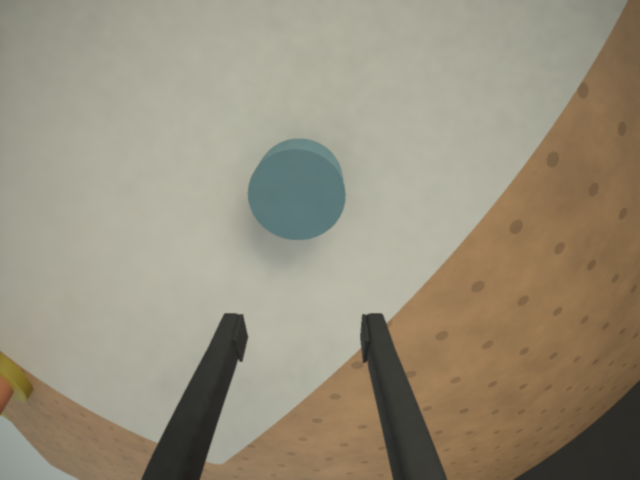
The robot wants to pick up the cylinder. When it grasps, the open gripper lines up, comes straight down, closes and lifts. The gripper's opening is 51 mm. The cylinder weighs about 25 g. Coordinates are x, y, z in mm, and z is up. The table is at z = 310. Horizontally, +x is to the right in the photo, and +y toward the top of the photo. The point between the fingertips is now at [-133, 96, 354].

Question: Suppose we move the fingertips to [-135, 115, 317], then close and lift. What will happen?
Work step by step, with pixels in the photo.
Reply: Open fingertips: [249, 247] and [350, 246]
Their height above the table: 7 mm
Way in: clear.
Between the pads: nothing. They close 5 mm to the side of it.
Answer: The fingers miss it, and close on air.

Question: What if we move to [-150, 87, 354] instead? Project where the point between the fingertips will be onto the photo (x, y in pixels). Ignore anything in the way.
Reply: [265, 339]
